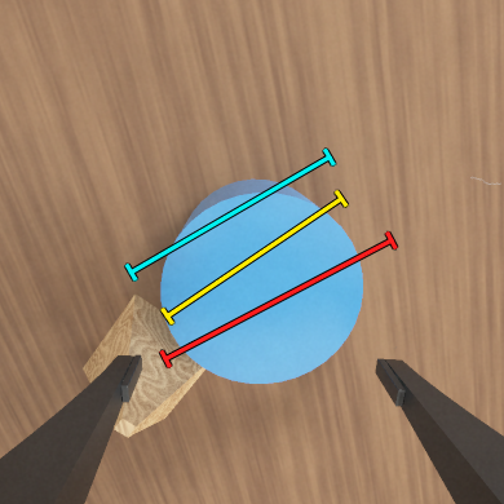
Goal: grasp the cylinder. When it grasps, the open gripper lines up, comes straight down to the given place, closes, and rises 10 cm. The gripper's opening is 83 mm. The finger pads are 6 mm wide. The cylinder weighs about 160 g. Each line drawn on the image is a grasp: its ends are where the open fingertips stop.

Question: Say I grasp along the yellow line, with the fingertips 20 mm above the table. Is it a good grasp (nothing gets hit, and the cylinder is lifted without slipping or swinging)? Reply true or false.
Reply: true
